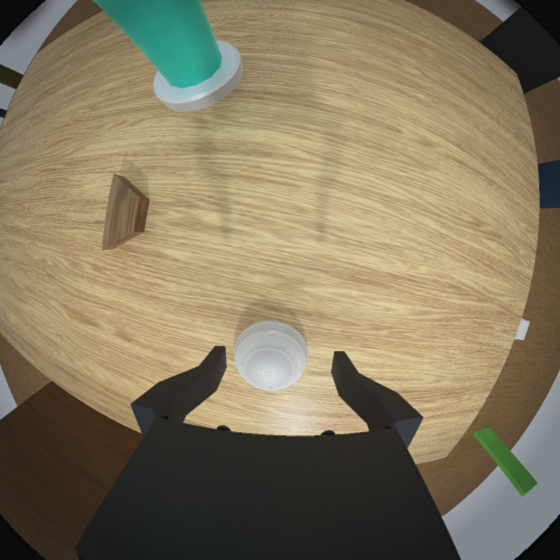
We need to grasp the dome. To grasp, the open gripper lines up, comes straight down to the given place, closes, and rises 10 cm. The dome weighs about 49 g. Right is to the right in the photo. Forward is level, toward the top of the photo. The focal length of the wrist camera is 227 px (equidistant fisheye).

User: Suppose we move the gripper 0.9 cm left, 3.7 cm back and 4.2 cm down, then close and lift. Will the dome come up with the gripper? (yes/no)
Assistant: no

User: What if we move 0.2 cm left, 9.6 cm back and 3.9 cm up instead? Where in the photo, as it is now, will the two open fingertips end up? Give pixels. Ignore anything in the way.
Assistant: (229, 486) and (321, 490)

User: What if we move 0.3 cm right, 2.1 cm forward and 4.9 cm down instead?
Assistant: (242, 303) and (326, 307)
